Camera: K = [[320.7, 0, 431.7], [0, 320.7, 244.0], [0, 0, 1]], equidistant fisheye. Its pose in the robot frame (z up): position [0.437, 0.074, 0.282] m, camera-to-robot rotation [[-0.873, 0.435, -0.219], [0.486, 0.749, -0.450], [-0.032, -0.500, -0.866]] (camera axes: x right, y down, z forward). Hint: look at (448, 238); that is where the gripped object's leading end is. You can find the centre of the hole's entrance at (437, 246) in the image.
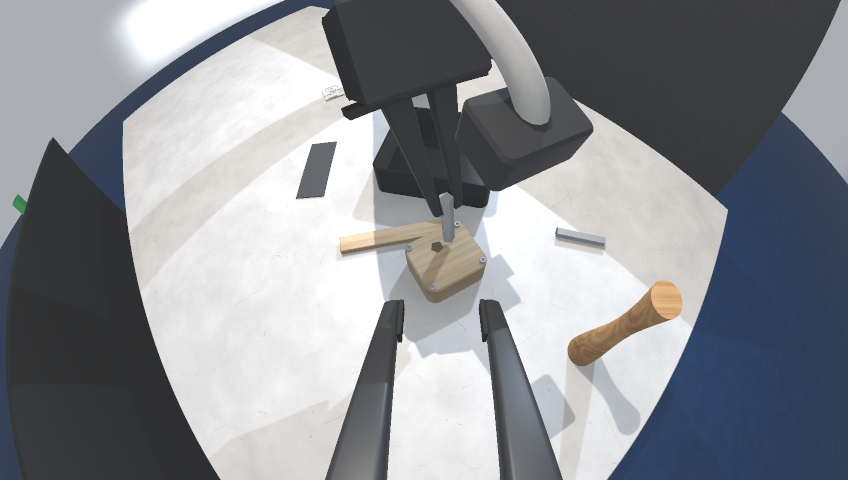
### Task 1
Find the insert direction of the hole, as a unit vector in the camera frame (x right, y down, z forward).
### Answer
[0.03, 0.50, 0.87]
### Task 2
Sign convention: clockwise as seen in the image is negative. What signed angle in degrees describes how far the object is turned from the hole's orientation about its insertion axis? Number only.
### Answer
15.2
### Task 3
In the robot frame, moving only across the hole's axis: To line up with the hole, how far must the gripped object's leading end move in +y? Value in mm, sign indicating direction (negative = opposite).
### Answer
-1
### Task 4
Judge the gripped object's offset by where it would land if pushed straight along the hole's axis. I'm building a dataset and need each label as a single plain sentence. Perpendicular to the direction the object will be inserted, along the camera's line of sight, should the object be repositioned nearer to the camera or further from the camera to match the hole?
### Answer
It should be repositioned nearer to the camera.
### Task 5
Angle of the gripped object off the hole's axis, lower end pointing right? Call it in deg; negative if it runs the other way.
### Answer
2.8
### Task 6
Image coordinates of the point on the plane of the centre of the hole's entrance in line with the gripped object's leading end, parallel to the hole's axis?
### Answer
(448, 241)
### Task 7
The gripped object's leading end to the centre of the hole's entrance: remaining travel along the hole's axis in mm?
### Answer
7 mm
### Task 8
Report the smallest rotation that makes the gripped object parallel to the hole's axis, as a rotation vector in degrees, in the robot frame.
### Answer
[-3, -2, 0]
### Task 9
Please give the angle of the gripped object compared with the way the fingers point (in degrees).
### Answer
21.4
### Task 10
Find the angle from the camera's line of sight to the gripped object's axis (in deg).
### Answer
32.6
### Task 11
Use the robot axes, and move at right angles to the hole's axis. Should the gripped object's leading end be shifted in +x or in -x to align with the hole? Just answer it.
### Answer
+x
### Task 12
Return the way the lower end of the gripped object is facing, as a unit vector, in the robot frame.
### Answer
[-0.03, 0.05, -1.00]
